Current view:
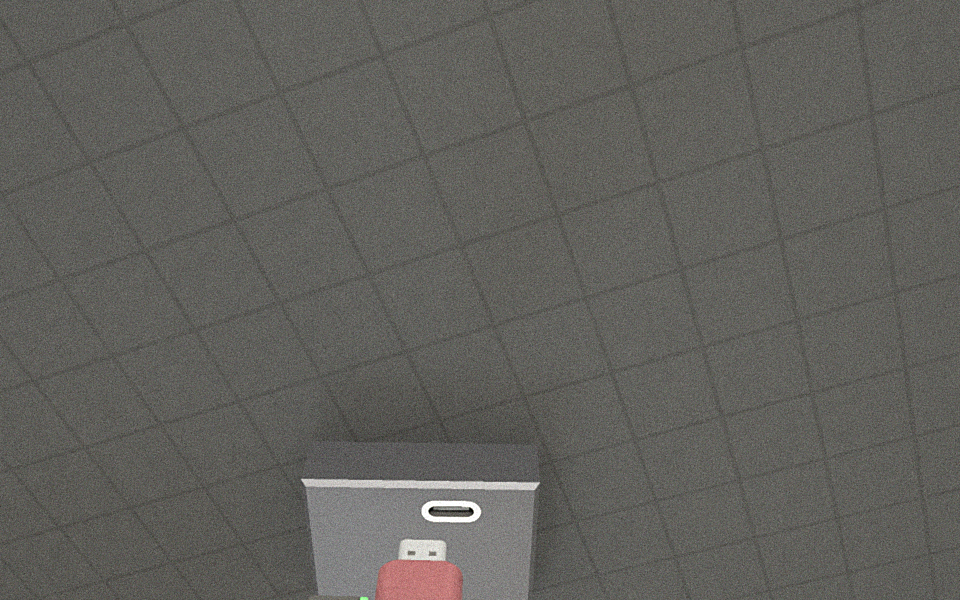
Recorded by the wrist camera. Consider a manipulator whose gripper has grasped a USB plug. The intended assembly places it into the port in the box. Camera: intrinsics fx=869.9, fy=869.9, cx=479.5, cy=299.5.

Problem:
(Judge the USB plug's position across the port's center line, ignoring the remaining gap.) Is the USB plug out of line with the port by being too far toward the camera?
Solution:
Yes

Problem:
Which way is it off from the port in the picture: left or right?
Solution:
Left

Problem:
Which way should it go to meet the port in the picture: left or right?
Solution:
Right

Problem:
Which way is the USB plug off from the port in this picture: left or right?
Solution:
left
